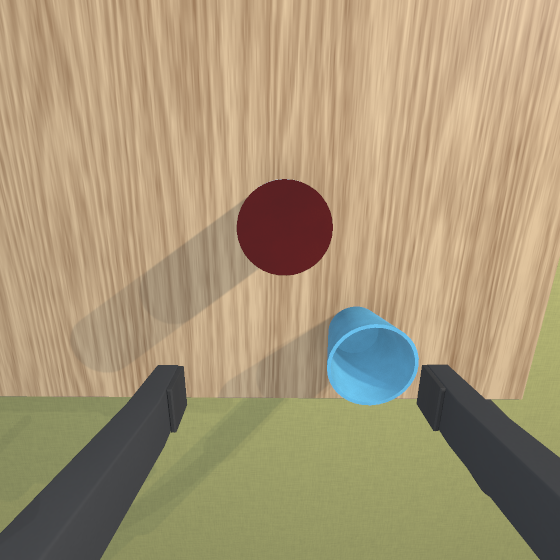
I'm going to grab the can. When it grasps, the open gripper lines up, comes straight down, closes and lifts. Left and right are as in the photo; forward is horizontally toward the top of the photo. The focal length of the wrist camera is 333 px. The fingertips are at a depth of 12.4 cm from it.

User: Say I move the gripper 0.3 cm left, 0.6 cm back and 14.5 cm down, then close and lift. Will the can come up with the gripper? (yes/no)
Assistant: no

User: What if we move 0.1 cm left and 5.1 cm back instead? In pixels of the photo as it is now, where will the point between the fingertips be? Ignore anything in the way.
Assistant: (298, 490)

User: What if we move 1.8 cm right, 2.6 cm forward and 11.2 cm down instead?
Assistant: (317, 252)

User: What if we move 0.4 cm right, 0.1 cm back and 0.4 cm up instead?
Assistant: (314, 393)

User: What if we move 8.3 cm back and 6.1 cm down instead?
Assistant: (292, 443)
